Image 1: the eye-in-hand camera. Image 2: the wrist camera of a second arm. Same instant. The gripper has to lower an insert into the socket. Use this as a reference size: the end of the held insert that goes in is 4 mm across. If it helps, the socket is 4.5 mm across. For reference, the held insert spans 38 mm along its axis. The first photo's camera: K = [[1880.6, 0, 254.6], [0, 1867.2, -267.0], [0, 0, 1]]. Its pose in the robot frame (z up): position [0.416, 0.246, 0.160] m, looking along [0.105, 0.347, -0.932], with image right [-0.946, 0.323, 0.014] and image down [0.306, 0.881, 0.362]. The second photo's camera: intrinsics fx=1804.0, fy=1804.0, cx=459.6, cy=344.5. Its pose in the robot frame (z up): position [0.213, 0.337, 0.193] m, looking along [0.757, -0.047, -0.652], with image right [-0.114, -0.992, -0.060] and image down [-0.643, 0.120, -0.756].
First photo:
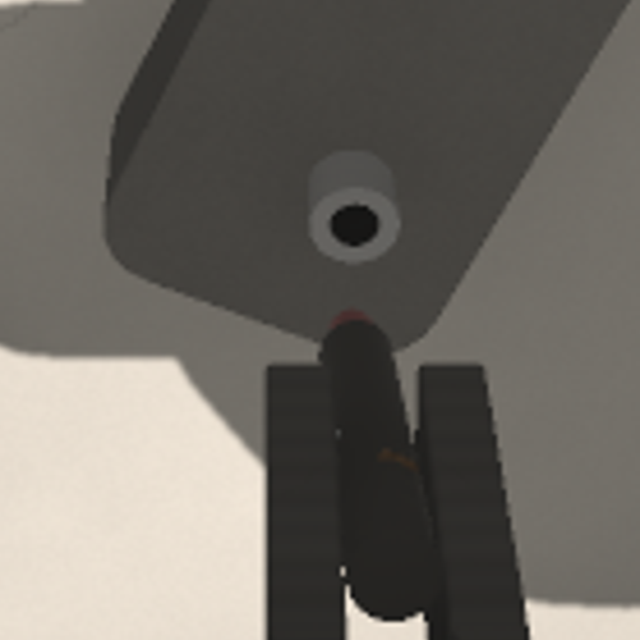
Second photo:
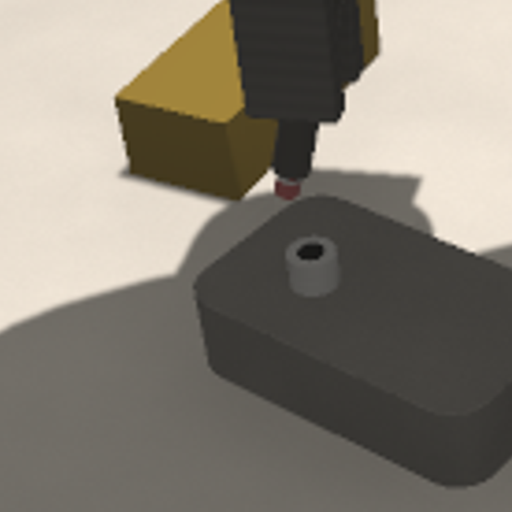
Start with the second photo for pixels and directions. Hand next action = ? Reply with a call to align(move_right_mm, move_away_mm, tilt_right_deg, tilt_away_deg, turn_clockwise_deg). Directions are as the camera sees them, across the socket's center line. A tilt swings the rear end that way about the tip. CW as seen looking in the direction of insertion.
align(2.4, -1.8, -14, 6, 0)

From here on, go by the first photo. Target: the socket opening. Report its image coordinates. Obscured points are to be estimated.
[354, 225]

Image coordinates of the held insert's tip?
[351, 331]

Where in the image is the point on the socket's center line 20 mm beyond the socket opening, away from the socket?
[371, 379]

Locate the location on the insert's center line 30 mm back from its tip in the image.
[383, 515]

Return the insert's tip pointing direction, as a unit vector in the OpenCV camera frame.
[-0.02, -0.10, 0.99]

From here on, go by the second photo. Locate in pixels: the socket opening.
[311, 251]

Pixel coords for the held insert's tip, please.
[286, 191]

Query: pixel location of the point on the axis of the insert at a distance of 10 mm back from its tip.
[295, 141]

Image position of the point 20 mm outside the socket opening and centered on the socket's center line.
[295, 146]

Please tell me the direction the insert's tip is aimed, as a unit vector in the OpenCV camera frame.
[-0.20, 0.70, 0.69]

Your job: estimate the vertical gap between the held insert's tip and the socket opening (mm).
10.7 mm

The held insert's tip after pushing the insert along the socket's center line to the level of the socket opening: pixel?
[295, 246]

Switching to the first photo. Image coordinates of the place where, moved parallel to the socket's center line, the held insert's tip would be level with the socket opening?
[344, 252]
